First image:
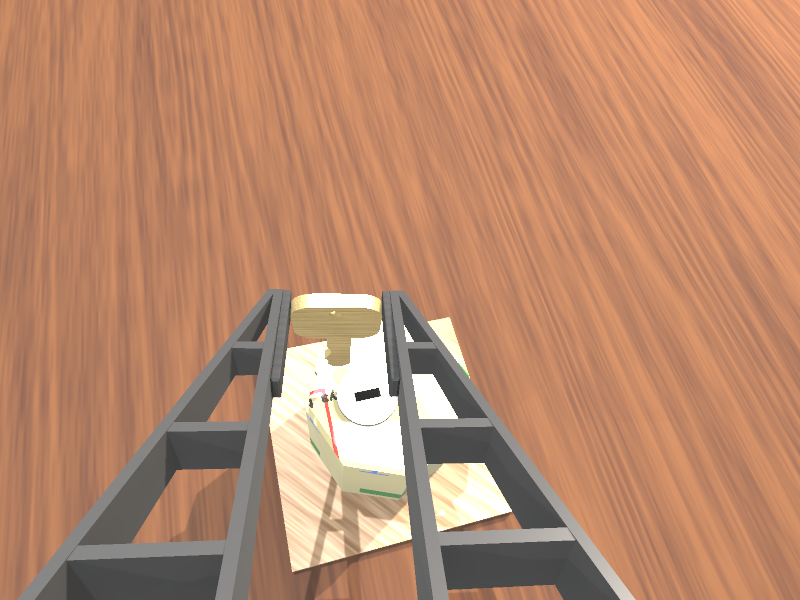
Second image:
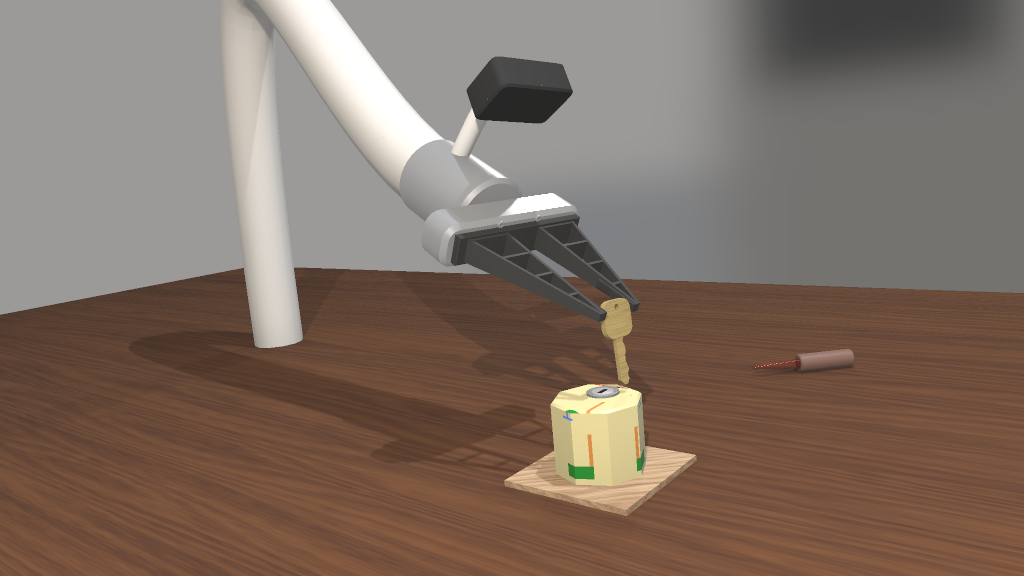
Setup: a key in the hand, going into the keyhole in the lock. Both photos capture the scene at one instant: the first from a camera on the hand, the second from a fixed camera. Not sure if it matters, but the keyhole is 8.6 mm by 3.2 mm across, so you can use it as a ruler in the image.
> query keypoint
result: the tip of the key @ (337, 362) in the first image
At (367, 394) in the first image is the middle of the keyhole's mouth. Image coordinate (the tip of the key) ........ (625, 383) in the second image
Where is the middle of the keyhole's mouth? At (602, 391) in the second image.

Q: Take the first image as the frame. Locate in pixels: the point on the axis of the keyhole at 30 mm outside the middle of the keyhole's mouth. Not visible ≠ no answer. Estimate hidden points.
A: (372, 360)
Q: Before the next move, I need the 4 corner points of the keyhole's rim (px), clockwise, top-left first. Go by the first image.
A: (354, 392), (379, 387), (381, 396), (356, 401)
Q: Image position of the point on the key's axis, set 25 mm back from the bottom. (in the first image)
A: (337, 338)
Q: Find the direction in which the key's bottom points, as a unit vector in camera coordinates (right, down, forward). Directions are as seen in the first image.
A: [-0.10, 0.39, 0.92]
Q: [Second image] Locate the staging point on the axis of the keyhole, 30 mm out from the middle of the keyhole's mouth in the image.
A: (599, 344)
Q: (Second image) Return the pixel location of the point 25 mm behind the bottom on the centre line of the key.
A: (619, 344)
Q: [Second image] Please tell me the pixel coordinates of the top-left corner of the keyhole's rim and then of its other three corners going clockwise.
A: (596, 392), (604, 388), (608, 389), (601, 393)
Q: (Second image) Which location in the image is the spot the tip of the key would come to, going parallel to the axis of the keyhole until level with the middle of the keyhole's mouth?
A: (625, 389)
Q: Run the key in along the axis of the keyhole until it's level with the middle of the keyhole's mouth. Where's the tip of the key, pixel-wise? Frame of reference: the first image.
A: (337, 366)
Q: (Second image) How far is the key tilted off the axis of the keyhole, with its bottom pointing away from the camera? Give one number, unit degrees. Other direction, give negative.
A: -4
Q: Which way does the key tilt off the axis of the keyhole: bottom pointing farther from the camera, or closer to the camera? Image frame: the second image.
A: Closer
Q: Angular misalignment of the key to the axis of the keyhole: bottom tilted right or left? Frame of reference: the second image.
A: Right
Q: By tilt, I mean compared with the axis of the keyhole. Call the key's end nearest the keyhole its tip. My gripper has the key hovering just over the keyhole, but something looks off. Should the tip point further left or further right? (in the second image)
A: Further left.
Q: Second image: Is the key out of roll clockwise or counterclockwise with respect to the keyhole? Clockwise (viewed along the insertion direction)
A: Clockwise
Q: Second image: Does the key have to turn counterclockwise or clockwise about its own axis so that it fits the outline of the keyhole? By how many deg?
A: 12° counterclockwise
